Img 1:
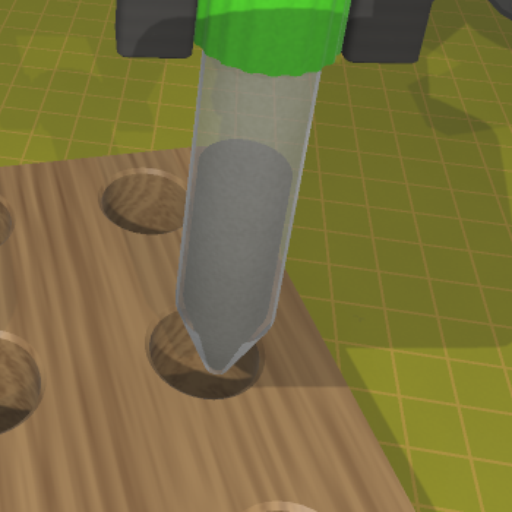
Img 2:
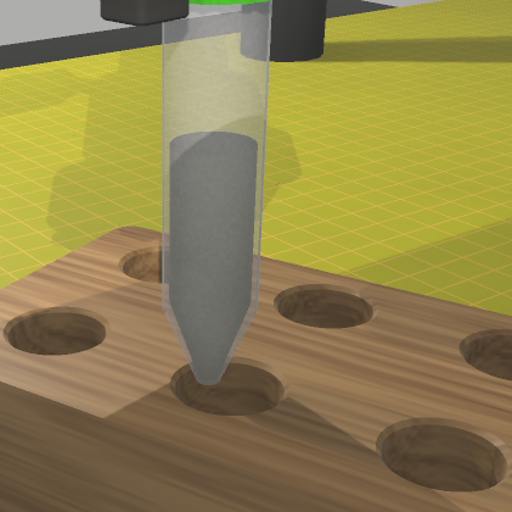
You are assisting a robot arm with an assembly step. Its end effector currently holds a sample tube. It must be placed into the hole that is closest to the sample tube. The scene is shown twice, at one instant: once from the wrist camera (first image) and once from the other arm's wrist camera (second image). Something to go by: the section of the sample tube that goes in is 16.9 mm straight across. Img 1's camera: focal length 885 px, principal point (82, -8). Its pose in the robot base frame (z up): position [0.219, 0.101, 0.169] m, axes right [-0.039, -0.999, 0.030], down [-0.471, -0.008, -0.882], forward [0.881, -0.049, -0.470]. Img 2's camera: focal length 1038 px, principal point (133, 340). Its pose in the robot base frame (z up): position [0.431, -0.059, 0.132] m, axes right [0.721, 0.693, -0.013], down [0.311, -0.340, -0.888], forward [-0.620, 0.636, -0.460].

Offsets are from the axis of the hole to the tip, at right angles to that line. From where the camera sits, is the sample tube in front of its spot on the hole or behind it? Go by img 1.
in front
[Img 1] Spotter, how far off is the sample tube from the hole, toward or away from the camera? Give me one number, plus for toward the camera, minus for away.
+3.4 mm
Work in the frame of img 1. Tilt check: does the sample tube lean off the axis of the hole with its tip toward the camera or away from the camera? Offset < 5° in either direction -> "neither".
neither
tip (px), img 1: (216, 364)
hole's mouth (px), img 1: (204, 347)
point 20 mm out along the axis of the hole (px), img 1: (215, 265)
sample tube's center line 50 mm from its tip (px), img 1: (249, 137)
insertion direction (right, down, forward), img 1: [-0.03, 0.88, 0.47]
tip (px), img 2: (208, 379)
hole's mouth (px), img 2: (229, 384)
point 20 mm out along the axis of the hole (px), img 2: (233, 283)
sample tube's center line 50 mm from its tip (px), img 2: (214, 108)
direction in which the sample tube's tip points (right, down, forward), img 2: [0.01, 0.89, 0.46]
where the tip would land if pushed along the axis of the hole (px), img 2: (208, 380)
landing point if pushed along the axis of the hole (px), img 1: (215, 365)
